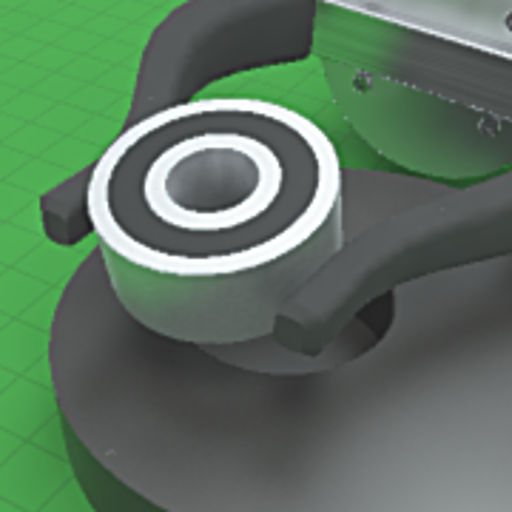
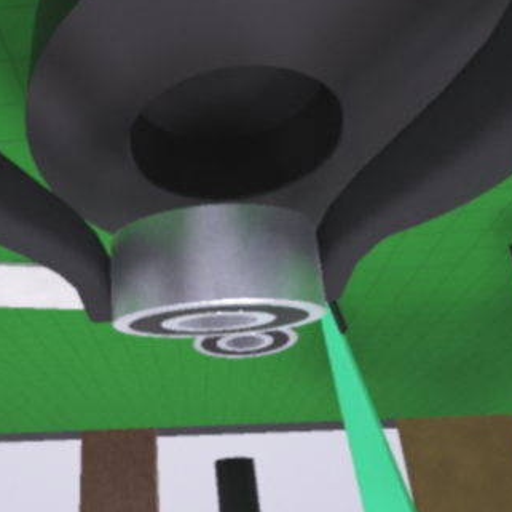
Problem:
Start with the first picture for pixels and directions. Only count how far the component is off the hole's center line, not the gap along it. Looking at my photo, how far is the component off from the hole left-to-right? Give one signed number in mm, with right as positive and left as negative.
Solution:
-11.1 mm

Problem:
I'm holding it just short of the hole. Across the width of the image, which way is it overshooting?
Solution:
To the left.

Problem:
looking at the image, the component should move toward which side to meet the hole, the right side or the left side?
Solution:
the right side

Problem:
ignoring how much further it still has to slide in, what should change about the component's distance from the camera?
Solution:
make it farther

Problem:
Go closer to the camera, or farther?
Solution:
Farther.

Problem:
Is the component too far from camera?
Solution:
No

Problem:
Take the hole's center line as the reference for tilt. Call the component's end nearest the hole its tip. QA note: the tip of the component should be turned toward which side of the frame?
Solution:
Left

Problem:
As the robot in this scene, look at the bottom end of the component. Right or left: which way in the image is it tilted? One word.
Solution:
right

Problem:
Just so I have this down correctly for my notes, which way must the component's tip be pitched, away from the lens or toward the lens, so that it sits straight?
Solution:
Toward

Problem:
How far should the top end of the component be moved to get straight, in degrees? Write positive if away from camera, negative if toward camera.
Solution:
+9°
